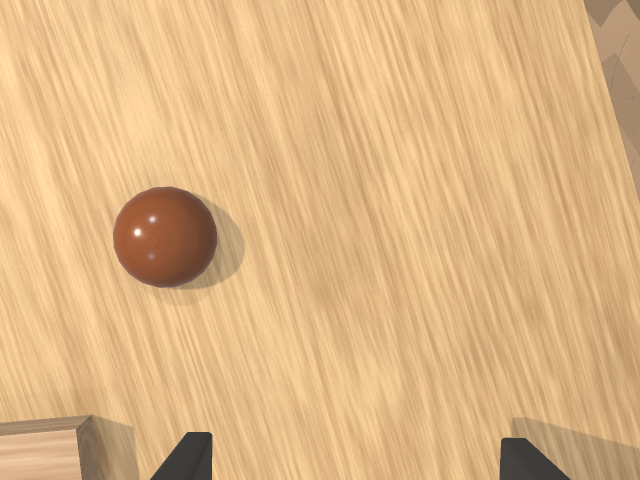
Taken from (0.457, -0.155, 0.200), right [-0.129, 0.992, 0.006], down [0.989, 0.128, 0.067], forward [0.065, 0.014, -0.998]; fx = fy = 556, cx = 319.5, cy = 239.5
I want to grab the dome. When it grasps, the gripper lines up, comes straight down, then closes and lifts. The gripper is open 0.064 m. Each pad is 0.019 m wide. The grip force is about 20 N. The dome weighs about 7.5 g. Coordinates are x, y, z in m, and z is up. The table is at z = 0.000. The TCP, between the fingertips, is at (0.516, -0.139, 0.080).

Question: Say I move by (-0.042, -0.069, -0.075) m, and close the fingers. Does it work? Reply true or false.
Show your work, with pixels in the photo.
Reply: Open fingertips: (70, 230) and (253, 234)
Their height above the table: 0.005 m
Way in: clear.
The fingers overlap it by 0.013 m from their tips.
Width at the pads: 0.034 m
Once gripped, the pads press on it about 15° from head-on.
Weight: about 7.5 g
Center of mass: (161, 238), 0.002 m horizontally from the middle of where it's gripped
The pads can hold that.
Answer: true
